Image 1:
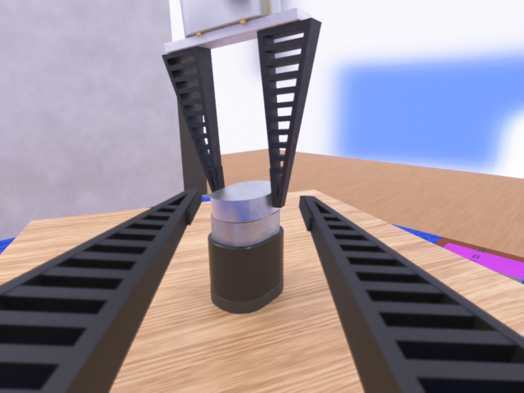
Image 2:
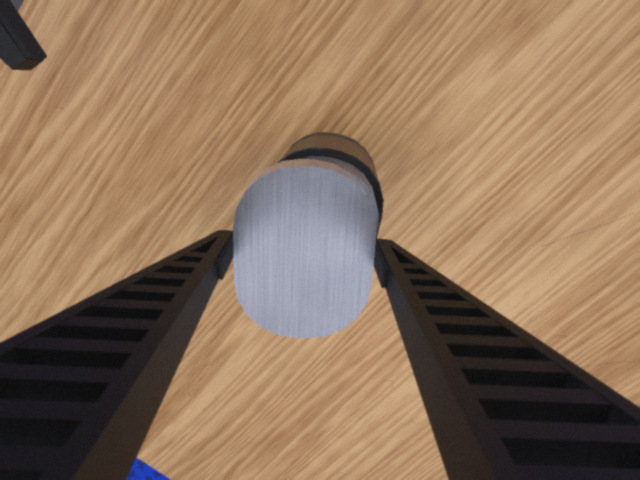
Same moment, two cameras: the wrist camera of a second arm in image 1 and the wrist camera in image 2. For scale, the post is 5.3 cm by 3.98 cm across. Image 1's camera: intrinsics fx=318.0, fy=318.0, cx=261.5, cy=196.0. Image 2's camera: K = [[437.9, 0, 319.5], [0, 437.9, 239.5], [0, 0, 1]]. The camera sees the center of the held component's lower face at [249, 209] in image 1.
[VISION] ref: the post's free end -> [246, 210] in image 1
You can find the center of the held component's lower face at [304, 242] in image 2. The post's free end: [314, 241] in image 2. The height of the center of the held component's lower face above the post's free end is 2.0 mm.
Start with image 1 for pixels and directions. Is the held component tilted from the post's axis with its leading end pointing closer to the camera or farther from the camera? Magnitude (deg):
1 deg closer
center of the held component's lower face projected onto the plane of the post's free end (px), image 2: [305, 240]
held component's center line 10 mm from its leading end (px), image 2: [304, 252]
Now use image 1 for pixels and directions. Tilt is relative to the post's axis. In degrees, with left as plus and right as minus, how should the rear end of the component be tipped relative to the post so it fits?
-4°
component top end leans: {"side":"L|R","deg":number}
{"side":"L","deg":4}
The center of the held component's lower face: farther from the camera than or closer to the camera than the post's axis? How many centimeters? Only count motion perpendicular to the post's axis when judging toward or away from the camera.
0.19 cm closer
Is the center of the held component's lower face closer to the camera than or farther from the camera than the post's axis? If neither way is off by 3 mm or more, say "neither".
neither
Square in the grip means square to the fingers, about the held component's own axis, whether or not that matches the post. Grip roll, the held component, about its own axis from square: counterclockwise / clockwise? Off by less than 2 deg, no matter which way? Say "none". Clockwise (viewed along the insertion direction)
none
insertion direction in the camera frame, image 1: [0.01, 0.96, 0.27]
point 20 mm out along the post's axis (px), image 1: [245, 184]
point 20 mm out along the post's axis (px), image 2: [310, 264]
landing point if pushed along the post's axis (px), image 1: [249, 211]
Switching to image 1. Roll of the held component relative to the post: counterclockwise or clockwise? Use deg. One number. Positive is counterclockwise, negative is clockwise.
9
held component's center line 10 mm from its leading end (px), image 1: [248, 195]
